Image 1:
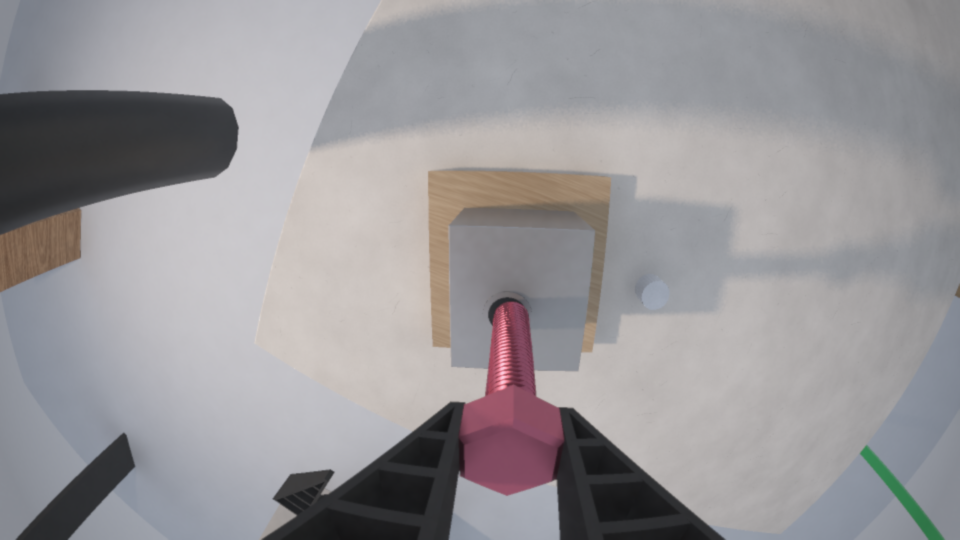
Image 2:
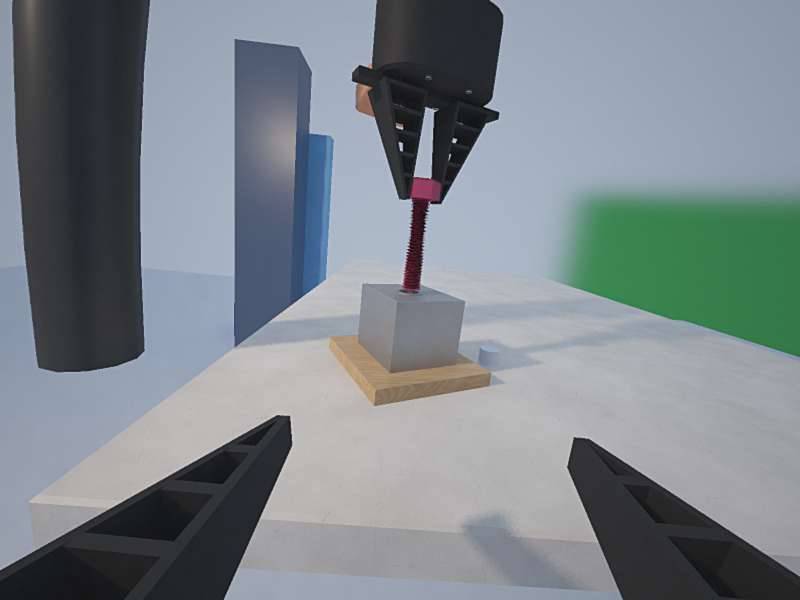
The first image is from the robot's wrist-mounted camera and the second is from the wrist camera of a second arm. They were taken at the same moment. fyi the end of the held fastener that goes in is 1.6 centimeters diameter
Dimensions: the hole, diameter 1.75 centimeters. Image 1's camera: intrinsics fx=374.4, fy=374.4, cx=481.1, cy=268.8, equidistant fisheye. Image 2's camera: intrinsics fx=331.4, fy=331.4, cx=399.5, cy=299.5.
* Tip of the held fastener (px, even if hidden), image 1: (511, 317)
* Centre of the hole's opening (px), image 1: (507, 315)
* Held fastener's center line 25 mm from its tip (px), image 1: (511, 344)
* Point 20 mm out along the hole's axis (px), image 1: (506, 335)
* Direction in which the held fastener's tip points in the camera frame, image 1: [0.07, -0.29, 0.95]
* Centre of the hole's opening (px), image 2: (408, 291)
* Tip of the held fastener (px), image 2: (411, 288)
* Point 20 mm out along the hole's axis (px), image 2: (411, 267)
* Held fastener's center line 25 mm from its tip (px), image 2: (414, 259)
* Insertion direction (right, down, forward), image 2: [-0.10, 0.97, 0.21]
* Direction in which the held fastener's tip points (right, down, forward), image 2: [-0.10, 0.97, 0.21]
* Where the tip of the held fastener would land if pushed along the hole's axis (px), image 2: (410, 291)
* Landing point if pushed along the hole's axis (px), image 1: (511, 315)
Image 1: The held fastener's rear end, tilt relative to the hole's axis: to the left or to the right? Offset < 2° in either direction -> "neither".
neither
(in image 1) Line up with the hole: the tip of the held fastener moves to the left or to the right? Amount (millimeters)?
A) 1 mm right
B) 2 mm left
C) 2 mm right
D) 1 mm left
B
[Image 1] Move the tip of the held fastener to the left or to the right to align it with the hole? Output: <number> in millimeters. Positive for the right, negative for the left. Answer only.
-2
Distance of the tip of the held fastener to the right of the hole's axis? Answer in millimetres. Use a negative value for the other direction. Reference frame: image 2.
+2
